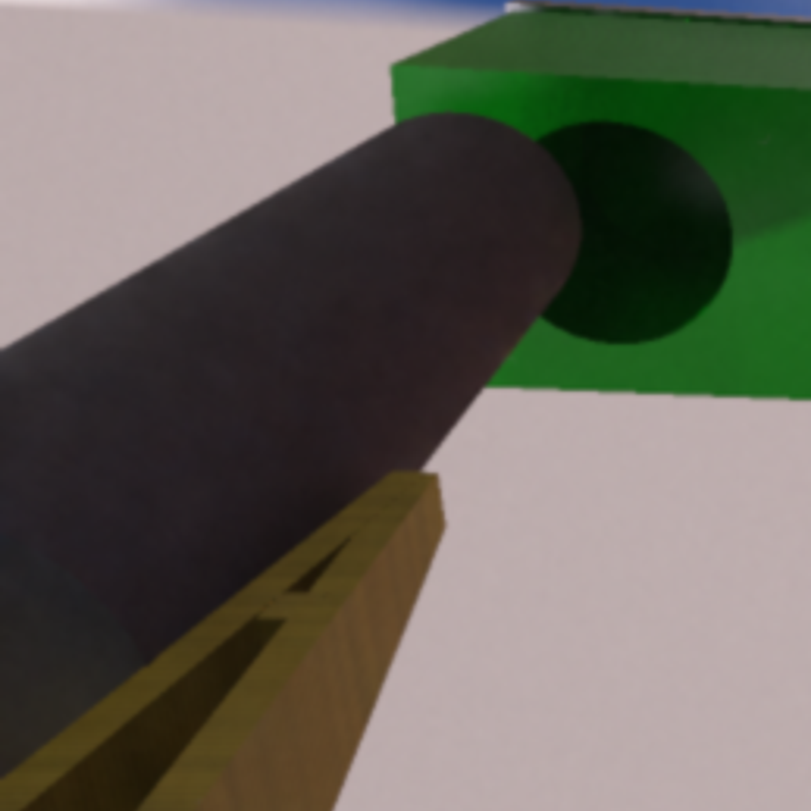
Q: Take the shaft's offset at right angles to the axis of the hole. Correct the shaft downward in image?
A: Yes

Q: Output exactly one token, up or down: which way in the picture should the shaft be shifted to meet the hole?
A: down

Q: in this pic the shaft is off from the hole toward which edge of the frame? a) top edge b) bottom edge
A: a

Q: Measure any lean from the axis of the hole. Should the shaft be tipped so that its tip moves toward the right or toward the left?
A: Its tip should move toward the right.

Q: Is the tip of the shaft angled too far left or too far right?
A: Too far left

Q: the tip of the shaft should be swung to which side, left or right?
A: right

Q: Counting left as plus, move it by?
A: -18.1 mm

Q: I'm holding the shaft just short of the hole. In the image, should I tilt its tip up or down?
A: Up

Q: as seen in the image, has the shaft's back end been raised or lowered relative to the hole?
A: it's been raised.

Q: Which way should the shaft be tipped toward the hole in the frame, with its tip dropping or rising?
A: rising
